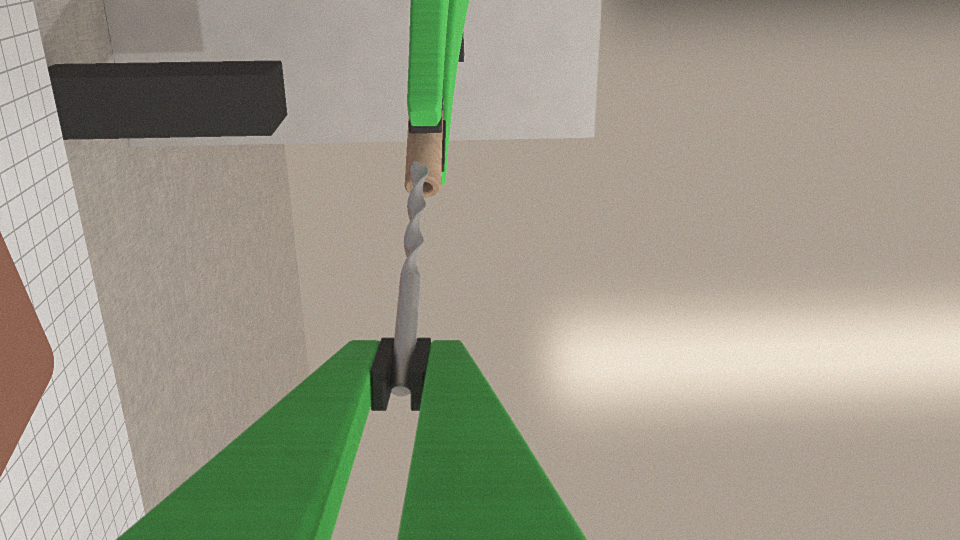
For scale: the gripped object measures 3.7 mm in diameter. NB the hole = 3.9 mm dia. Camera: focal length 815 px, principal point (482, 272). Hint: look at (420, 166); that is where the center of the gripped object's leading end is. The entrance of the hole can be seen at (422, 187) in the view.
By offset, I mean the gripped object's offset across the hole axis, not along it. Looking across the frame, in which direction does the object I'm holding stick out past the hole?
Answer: To the left.

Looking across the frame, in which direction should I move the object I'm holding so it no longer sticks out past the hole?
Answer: To the right.

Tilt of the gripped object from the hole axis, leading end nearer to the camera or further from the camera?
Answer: further

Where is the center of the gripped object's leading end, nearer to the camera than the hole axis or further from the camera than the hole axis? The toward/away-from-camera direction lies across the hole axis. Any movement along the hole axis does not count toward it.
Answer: nearer

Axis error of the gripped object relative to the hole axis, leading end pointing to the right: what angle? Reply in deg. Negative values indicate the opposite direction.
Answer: 2

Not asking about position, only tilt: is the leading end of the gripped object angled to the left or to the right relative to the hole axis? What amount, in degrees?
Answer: 2° right
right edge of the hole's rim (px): (431, 188)
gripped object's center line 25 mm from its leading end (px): (412, 261)
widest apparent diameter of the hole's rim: 19 px
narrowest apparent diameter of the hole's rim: 11 px
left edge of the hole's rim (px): (413, 187)
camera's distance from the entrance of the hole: 17.1 cm
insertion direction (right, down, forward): [0.00, -0.86, 0.52]
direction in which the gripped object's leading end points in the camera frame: [0.01, -0.76, 0.65]
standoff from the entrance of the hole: 1.2 mm
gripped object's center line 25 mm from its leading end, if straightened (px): (415, 274)
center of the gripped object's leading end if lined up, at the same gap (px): (422, 192)
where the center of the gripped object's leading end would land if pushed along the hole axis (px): (420, 161)
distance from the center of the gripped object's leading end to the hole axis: 8.7 mm
